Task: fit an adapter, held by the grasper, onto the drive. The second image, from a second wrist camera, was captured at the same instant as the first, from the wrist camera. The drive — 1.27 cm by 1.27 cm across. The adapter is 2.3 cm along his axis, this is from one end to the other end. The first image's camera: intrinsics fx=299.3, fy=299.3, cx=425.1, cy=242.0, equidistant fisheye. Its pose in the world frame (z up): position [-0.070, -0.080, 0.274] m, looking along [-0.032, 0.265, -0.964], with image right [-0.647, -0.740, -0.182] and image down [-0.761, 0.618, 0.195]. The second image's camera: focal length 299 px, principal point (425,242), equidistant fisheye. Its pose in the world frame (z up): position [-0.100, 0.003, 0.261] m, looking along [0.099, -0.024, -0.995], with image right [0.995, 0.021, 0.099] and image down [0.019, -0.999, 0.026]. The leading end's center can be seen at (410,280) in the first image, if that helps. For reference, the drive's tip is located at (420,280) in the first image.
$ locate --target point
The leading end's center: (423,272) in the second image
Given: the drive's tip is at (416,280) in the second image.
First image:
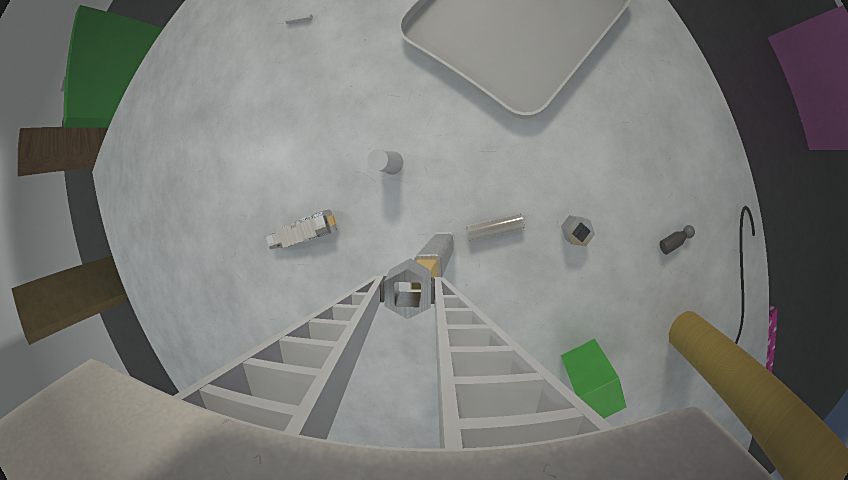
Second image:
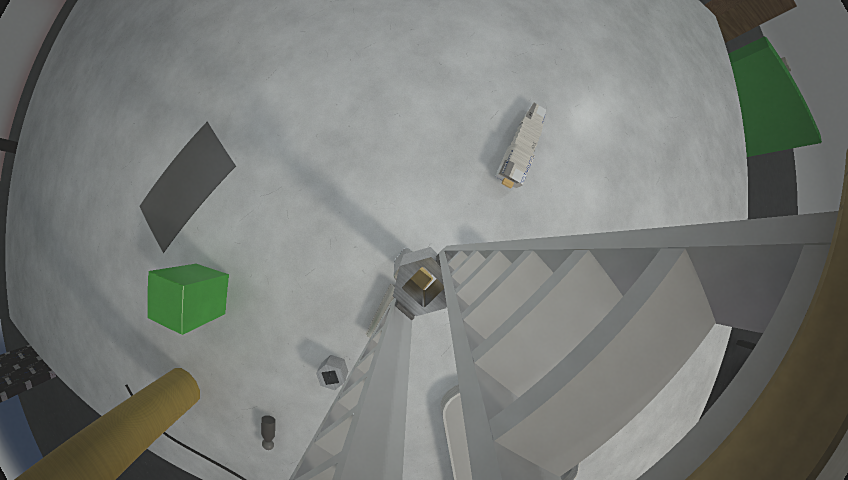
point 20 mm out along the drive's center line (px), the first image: (412,292)
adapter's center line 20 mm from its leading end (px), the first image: (407,292)
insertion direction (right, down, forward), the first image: [0.18, -0.20, 0.96]
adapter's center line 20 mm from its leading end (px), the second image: (423,285)
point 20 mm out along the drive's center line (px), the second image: (419,287)
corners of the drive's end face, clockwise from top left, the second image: (414,265), (431,278), (417,295), (400,282)
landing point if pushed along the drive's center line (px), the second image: (423,272)
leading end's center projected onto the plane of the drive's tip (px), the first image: (411,279)

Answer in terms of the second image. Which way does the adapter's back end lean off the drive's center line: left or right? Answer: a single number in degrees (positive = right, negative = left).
-6

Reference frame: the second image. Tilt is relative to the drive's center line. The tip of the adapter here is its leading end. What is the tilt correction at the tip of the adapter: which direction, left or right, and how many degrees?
Left, 6°

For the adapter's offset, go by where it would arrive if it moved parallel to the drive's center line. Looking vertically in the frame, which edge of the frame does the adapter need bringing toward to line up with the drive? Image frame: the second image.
The bottom edge

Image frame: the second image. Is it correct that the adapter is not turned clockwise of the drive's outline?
No

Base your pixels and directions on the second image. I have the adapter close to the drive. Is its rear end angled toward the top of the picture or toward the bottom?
Bottom

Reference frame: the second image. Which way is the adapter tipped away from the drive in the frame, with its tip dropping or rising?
rising

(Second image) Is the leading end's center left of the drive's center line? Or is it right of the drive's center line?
right
